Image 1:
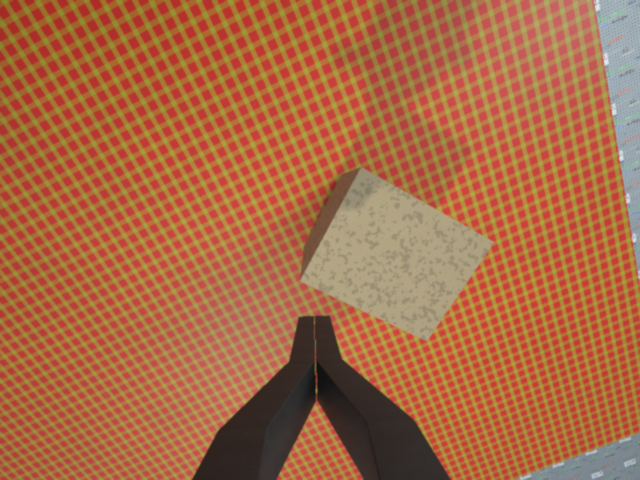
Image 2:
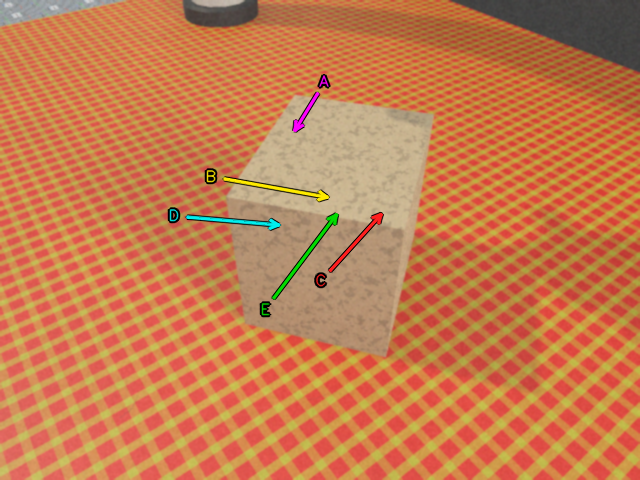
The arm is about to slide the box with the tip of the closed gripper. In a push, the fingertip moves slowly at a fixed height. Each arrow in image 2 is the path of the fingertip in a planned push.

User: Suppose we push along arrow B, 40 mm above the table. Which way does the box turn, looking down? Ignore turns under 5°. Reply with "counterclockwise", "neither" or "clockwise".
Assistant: clockwise

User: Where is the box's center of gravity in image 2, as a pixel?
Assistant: (338, 220)
